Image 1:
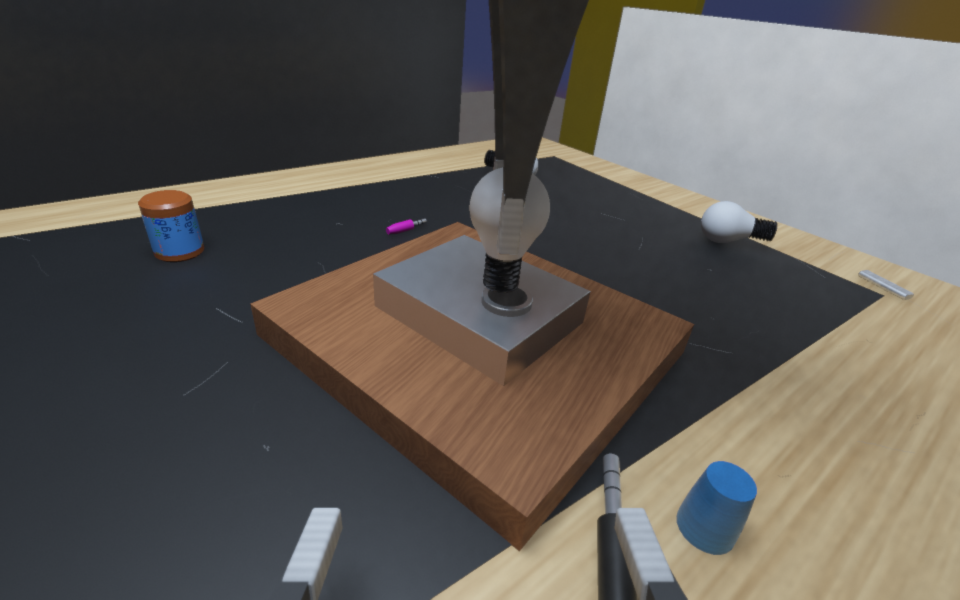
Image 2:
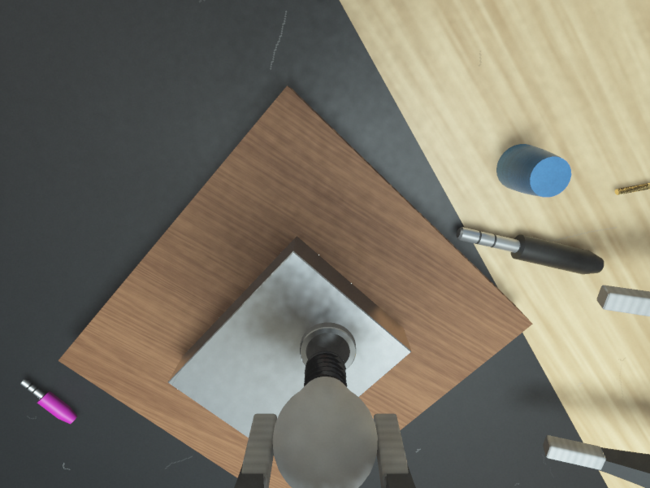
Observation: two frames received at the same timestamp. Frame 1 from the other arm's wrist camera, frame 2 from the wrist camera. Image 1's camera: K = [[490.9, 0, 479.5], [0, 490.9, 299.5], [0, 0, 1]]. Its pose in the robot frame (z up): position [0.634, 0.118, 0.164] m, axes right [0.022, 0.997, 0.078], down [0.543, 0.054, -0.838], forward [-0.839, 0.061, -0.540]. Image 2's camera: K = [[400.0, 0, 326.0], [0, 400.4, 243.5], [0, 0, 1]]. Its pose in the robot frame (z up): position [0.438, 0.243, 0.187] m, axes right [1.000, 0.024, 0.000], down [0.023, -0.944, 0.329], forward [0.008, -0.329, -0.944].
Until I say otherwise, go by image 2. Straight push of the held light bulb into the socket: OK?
No. Move the held light bulb 1.1 mm right and 3.7 mm toward the camera. Then slide it straight in.
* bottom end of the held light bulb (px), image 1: (500, 284)
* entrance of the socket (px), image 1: (507, 295)
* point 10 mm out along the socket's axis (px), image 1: (509, 276)
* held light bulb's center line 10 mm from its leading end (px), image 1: (502, 265)
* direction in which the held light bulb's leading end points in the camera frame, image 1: [-0.08, 0.84, 0.54]
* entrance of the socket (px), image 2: (328, 352)
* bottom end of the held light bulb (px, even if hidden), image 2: (325, 367)
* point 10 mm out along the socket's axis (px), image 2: (328, 366)
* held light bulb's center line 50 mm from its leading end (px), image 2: (325, 473)
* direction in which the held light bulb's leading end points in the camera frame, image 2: [0.00, -0.33, 0.94]
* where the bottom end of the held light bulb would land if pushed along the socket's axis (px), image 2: (325, 359)
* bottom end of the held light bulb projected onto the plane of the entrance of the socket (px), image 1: (499, 293)
